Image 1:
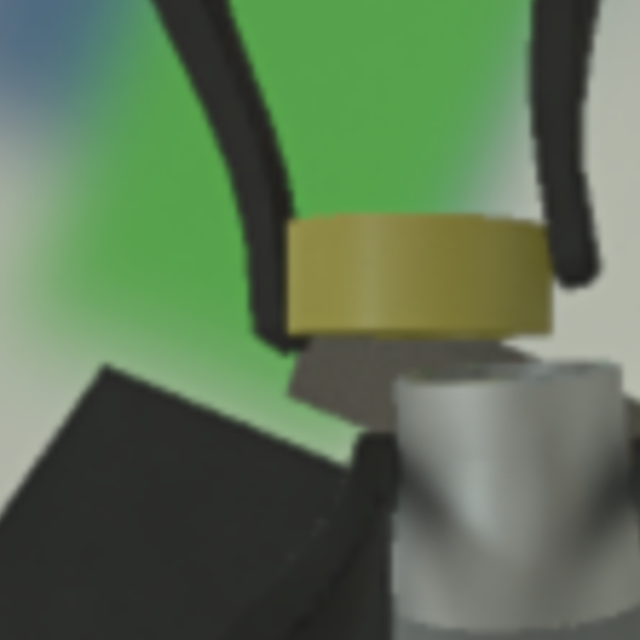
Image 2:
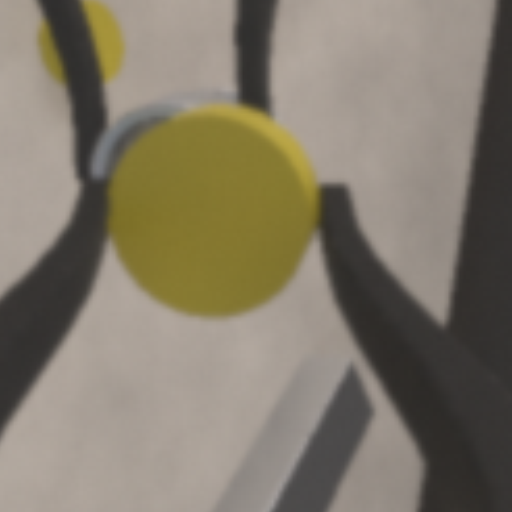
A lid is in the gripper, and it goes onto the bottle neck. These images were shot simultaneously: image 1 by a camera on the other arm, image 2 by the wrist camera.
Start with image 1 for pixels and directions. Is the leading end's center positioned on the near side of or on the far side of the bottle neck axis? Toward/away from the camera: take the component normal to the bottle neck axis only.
Far side
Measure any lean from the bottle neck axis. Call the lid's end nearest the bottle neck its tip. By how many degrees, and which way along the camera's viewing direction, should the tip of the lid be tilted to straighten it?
5° away from the camera
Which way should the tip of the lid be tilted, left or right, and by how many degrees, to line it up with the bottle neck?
Right, 4 degrees
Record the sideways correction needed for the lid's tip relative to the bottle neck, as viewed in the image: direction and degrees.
Right, 4°
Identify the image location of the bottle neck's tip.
(508, 369)
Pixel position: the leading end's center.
(421, 335)
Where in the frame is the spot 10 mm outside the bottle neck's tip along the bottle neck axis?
(504, 298)
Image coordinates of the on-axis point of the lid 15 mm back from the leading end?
(422, 231)
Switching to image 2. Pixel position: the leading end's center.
(223, 200)
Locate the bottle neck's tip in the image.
(164, 179)
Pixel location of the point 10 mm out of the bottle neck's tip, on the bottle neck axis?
(153, 183)
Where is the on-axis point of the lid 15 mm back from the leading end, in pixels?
(206, 217)
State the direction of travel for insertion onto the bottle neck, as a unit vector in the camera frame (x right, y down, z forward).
[0.18, -0.04, 0.98]
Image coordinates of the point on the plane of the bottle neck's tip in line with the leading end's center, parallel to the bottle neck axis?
(228, 197)
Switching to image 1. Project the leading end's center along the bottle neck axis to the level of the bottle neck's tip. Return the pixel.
(423, 371)
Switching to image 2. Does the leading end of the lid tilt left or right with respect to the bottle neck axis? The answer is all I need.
Right
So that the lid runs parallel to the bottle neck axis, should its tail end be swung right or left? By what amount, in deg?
Right, 3 degrees
